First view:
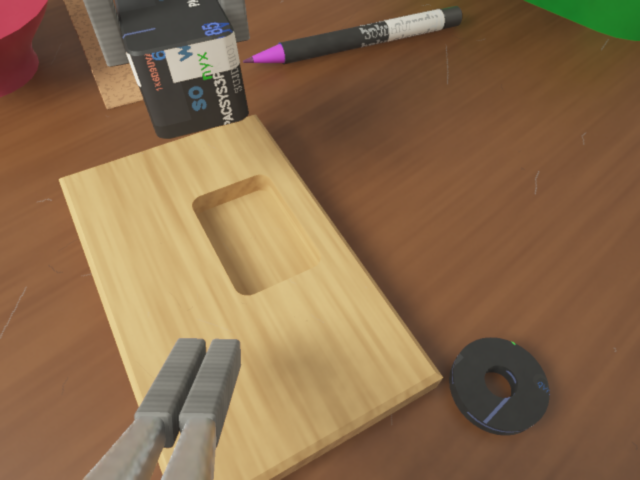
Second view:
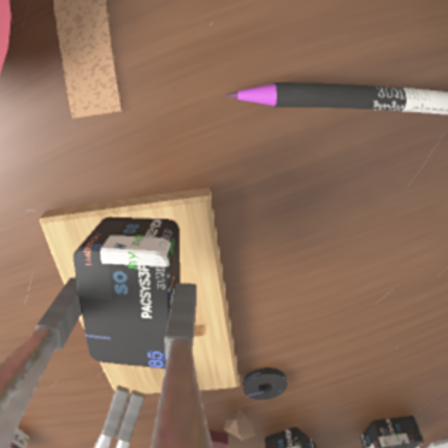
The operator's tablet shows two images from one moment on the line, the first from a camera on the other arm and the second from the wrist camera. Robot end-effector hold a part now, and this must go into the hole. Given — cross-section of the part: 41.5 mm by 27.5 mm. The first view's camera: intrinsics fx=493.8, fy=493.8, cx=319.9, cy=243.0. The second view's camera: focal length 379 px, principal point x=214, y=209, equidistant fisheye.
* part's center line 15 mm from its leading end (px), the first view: x=180, y=49
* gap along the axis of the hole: 26.0 mm
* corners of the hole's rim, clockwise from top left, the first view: x=187, y=200, x=265, y=171, x=326, y=261, x=240, y=300
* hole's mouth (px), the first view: x=254, y=229
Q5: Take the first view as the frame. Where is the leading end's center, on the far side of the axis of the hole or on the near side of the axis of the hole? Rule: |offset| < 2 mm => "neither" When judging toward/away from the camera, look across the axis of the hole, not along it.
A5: far side
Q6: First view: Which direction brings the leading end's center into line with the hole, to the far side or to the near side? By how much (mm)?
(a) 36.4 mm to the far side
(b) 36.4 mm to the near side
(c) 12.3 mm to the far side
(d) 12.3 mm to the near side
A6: b
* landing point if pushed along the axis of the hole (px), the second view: x=151, y=235
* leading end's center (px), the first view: x=193, y=94
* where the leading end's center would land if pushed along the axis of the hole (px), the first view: x=205, y=154
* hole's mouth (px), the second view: x=172, y=306
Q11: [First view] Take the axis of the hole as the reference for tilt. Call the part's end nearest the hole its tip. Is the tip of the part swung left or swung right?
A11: It's swung right.
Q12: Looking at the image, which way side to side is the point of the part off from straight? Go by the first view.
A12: Right
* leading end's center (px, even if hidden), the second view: x=141, y=272
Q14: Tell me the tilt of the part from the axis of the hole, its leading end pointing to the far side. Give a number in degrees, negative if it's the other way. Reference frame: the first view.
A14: -7
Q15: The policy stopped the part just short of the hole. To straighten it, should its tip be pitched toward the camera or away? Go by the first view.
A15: Its tip should be pitched away from the camera.
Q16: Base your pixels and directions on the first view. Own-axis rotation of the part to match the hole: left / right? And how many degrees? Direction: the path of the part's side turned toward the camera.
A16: 9° right
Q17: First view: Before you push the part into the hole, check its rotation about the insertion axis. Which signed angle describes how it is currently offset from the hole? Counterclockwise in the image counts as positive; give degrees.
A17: -9°
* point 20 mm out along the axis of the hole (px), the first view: x=249, y=188
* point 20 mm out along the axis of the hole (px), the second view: x=169, y=336
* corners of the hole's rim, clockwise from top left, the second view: x=131, y=272, x=195, y=265, x=209, y=335, x=153, y=340
